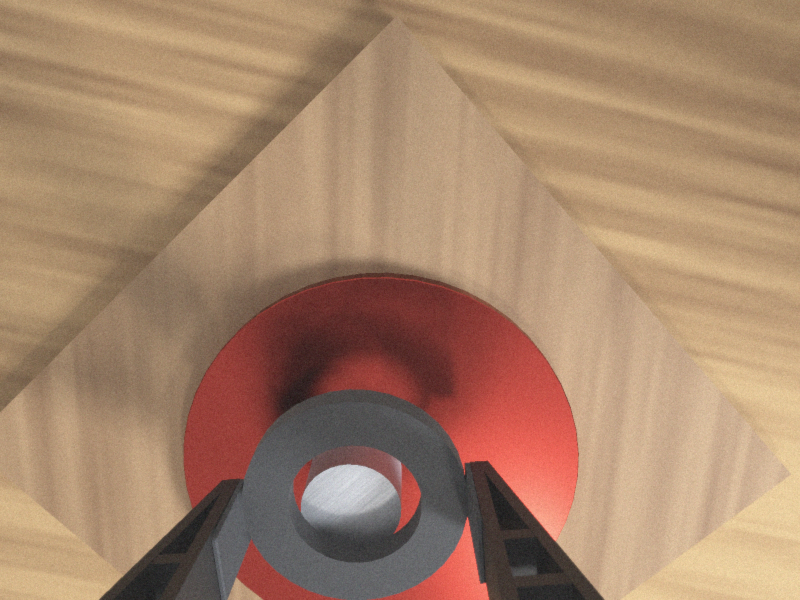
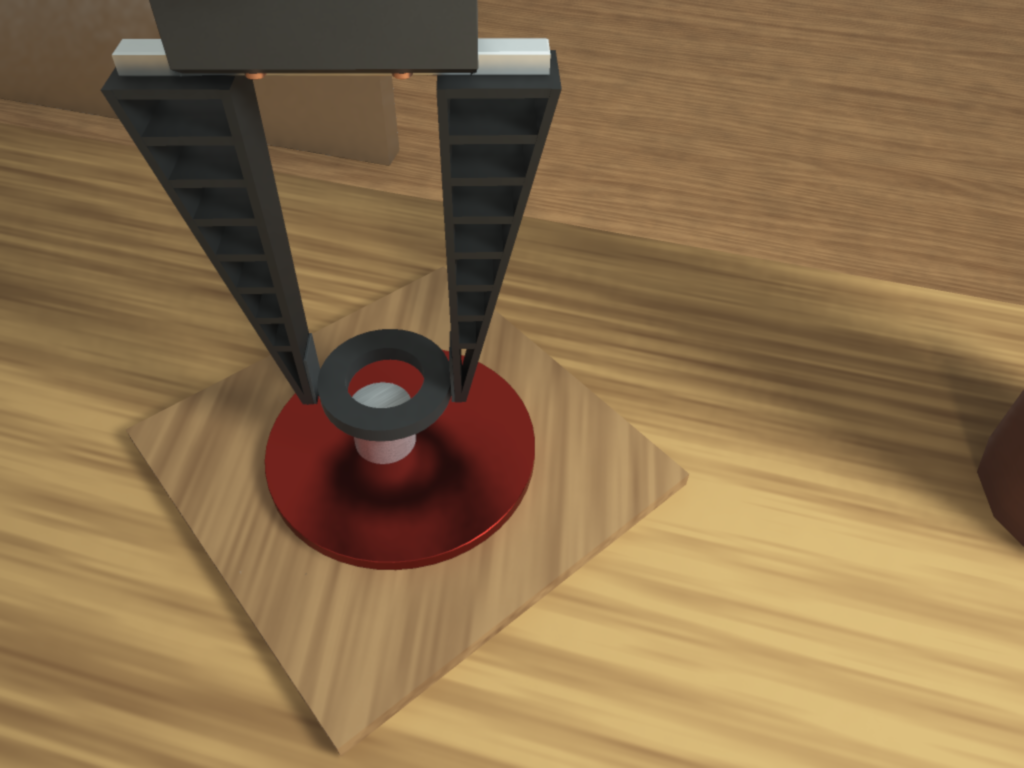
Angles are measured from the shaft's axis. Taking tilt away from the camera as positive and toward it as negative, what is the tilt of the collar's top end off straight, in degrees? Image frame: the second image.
-1.6°
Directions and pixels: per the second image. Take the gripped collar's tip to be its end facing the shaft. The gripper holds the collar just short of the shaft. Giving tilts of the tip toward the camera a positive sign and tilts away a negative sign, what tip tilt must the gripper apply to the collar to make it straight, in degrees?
+1.6°
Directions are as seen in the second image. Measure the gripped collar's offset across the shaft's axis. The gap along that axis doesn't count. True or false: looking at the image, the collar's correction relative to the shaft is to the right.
False
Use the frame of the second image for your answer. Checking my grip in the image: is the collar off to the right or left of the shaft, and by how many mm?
Right, 3 mm
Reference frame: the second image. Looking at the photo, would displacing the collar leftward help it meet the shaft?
Yes
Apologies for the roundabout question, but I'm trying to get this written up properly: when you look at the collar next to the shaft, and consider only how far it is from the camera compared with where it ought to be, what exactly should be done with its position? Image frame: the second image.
Move it closer to the camera
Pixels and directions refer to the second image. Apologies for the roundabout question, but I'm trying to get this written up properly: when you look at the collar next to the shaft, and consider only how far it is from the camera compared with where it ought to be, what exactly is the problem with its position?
It's too far from the camera
